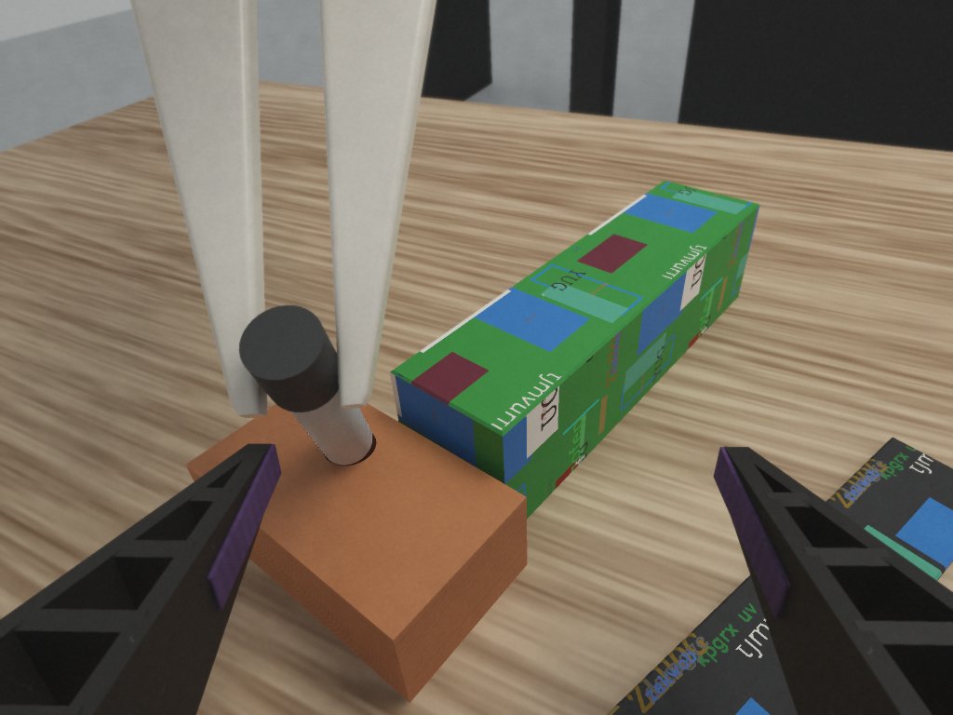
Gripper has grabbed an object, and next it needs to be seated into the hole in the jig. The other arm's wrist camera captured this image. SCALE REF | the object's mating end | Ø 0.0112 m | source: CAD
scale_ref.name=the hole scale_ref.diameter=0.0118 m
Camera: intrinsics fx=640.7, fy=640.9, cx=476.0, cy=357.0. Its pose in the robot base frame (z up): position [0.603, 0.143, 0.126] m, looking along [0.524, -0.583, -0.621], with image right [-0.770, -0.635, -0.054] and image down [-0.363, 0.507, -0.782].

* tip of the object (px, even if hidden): [348, 441]
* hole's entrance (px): [349, 445]
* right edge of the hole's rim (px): [375, 438]
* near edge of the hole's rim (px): [354, 464]
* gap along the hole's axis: 2 mm
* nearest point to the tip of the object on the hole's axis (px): [348, 439]
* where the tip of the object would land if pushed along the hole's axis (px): [349, 448]
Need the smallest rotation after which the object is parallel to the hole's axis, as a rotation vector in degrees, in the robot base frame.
[19, 15, 0]
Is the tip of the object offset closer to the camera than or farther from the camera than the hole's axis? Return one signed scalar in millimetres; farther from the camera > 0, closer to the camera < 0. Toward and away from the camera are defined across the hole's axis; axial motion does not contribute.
-1
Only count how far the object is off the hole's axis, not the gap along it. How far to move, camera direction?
1 mm away from the camera.
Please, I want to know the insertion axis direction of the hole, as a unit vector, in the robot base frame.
[0.00, 0.00, -1.00]
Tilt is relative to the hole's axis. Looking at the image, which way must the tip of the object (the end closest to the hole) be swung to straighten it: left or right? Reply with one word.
left
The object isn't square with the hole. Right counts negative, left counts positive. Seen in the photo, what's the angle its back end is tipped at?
8°
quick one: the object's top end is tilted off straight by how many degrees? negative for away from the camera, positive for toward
+23°
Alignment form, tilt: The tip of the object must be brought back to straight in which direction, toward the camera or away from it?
The tip must be brought back 23° toward the camera.
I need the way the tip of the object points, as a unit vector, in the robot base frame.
[0.26, -0.31, -0.91]
